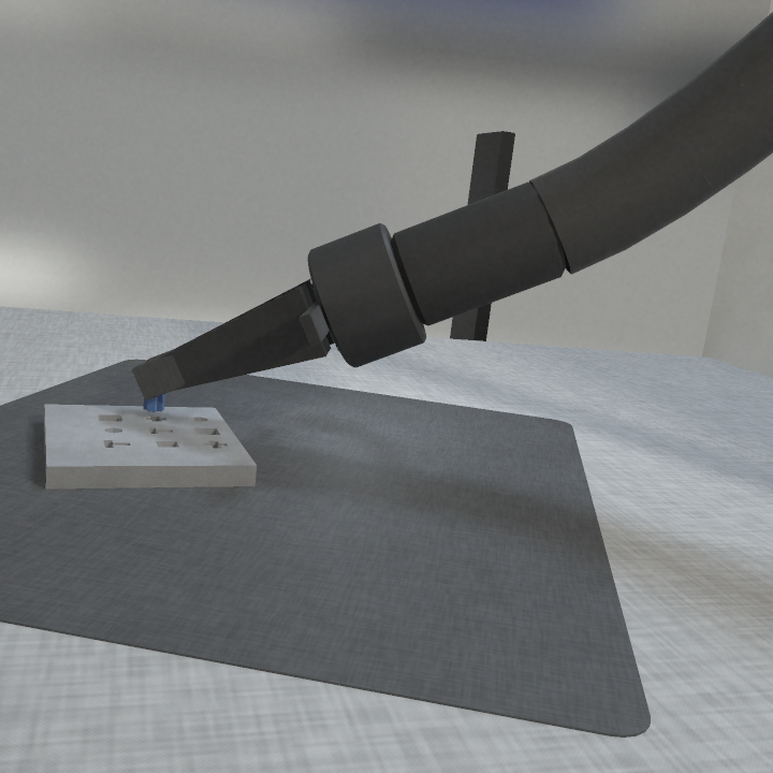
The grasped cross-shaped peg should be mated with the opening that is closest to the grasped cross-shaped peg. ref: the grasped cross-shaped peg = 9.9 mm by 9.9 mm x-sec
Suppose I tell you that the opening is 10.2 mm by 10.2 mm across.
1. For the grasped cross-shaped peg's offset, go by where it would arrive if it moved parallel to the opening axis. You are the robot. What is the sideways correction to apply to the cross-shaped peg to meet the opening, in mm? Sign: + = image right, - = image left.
+1 mm
